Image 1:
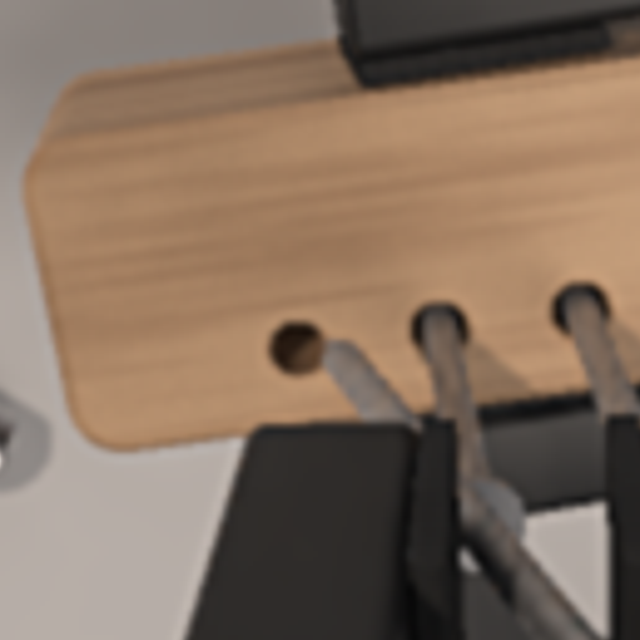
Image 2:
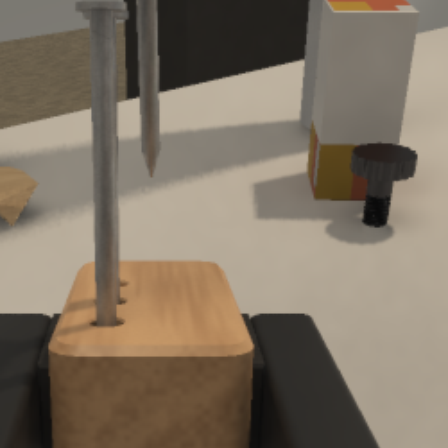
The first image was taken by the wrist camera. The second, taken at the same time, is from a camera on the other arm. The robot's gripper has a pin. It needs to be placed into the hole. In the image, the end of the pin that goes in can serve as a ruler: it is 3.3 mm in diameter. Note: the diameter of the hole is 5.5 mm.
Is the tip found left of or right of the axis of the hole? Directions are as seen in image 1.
Right
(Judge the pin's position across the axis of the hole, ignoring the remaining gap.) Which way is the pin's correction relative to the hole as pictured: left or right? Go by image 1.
Left
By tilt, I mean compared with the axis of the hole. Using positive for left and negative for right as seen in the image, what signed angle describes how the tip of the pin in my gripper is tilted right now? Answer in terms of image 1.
13°
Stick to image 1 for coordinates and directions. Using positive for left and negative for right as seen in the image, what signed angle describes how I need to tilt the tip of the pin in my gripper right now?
-13°
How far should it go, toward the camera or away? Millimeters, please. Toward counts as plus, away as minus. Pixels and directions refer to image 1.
-7.6 mm
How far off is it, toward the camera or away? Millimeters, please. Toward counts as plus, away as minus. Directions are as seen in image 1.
+7.6 mm
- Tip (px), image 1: (328, 341)
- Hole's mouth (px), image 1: (297, 350)
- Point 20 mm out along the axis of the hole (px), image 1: (298, 424)
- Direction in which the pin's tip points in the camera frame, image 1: [-0.29, -0.40, 0.87]
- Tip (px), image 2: (151, 177)
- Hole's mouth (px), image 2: (113, 283)
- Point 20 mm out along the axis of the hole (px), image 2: (112, 177)
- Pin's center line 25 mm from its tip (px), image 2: (147, 29)
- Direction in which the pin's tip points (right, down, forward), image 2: [0.03, 0.85, 0.52]
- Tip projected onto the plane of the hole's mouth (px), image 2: (151, 287)
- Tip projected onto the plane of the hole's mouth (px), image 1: (324, 271)
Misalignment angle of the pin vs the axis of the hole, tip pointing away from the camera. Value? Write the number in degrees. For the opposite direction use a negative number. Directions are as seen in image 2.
13
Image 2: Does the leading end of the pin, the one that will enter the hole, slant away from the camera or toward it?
away
